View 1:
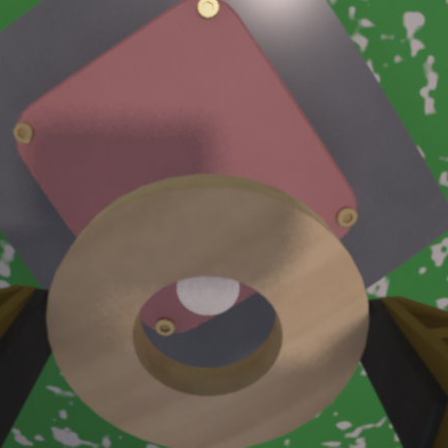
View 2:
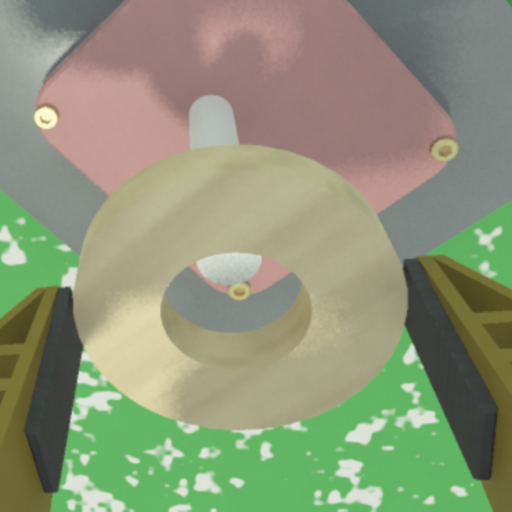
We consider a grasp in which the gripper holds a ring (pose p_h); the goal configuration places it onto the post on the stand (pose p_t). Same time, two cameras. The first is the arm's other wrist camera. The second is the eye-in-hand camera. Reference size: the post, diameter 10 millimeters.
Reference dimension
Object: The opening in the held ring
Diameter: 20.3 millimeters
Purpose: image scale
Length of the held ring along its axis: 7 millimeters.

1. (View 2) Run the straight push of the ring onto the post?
Yes. It's lined up and straight, so guide it straight on.
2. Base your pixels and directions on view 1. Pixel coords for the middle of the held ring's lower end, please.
[207, 314]
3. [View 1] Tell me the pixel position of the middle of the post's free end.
[208, 289]
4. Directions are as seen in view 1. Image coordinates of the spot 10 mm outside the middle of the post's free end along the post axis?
[207, 319]
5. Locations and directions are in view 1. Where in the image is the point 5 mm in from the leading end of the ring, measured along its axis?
[207, 331]
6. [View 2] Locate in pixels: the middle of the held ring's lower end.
[231, 279]
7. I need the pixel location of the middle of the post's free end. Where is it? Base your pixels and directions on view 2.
[228, 259]
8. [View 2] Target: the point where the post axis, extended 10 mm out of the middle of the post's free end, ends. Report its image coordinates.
[233, 302]
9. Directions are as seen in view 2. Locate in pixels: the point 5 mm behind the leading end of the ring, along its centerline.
[233, 302]
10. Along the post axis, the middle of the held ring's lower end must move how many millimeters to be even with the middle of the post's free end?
6.5 mm
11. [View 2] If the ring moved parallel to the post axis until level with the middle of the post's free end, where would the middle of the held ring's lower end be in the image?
[227, 253]
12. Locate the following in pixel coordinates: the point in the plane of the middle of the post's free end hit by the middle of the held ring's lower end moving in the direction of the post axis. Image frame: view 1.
[207, 295]
